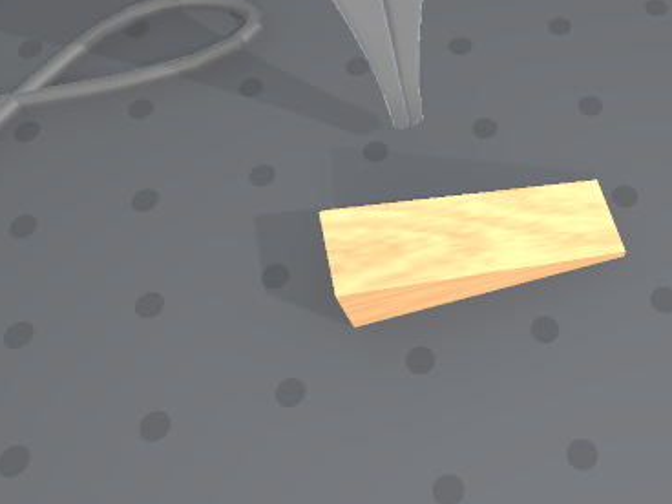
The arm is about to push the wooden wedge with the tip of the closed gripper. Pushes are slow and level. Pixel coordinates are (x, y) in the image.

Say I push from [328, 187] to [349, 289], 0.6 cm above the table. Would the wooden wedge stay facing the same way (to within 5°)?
No

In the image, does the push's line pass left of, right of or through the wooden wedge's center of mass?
Left of it

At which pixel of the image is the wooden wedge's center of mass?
[444, 249]

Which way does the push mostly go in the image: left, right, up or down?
down
